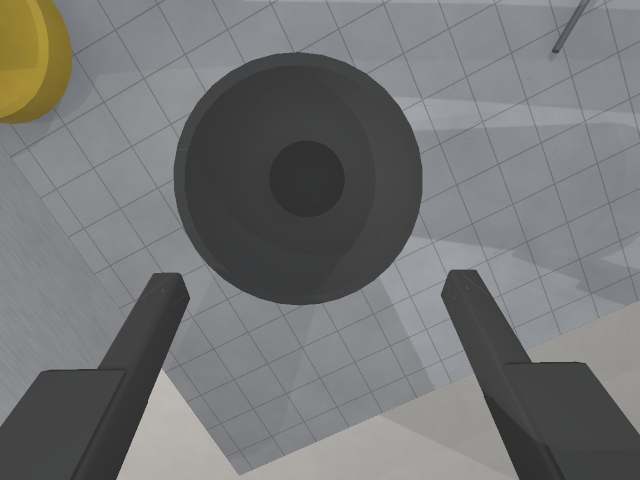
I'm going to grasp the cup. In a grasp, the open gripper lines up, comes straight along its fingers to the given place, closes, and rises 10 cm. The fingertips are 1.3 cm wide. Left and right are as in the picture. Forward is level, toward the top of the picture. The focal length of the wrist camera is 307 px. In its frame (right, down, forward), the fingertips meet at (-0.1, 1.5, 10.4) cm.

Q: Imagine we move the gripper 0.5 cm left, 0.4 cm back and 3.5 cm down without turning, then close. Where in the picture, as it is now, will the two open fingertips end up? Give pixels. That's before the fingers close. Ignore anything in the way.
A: (207, 264) and (400, 262)

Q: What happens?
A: It slips out as the fingers close.

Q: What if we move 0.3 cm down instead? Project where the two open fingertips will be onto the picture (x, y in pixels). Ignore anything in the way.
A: (190, 281) and (439, 278)

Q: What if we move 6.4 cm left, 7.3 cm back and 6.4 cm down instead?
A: (134, 362) and (282, 360)
